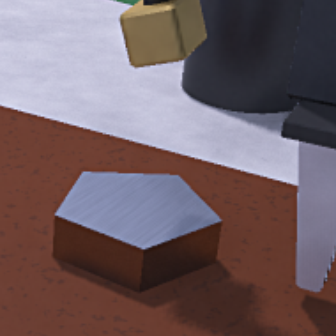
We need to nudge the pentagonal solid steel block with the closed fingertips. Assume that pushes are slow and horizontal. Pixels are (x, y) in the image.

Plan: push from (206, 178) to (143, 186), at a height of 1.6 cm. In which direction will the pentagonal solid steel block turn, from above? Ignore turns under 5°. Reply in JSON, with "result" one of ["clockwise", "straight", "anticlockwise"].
{"result": "anticlockwise"}

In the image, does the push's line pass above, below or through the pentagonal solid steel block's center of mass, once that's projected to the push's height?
Above it

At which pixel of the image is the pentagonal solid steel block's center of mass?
(133, 225)

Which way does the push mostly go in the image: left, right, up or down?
left
